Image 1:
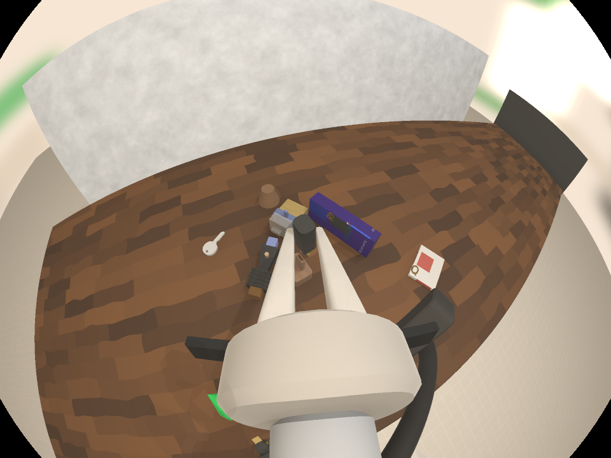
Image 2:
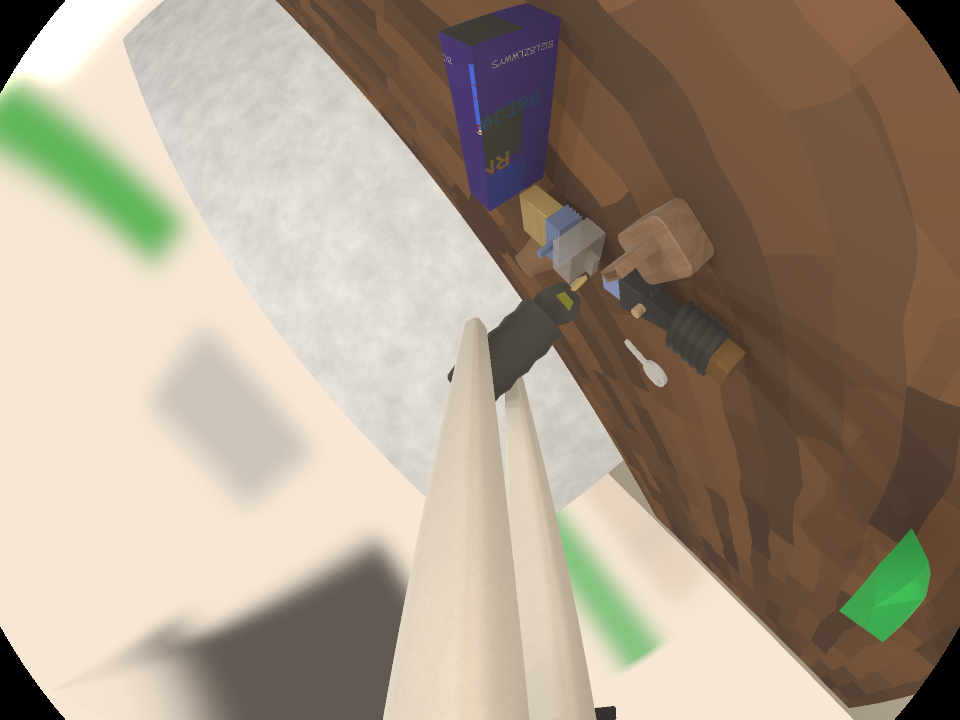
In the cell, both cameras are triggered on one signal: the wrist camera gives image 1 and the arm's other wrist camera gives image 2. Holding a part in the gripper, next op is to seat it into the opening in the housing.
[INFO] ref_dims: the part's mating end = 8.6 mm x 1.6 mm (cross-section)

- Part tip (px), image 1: (306, 252)
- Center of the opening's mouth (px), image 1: (300, 257)
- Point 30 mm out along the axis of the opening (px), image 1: (301, 243)
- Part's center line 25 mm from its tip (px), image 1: (305, 240)
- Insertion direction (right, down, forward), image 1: [-0.04, 0.58, 0.81]
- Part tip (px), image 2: (582, 278)
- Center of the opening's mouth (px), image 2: (610, 275)
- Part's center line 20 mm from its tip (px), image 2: (541, 318)
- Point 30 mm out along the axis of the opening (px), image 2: (547, 324)
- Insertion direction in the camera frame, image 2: [0.79, -0.61, 0.02]
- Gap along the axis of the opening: 11 mm
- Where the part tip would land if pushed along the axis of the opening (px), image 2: (605, 260)
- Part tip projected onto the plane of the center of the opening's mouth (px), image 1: (306, 257)
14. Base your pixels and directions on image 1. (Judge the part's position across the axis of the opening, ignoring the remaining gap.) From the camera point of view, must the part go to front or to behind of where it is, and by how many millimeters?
To front, 1 mm
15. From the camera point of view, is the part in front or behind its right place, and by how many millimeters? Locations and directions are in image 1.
Behind, 1 mm
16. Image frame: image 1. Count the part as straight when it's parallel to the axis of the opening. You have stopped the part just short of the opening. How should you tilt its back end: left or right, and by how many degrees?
Right, 5°
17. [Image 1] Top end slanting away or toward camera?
toward
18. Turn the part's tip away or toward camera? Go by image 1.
toward
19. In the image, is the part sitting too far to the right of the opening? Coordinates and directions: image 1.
Yes
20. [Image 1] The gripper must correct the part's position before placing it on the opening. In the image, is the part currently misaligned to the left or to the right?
To the right
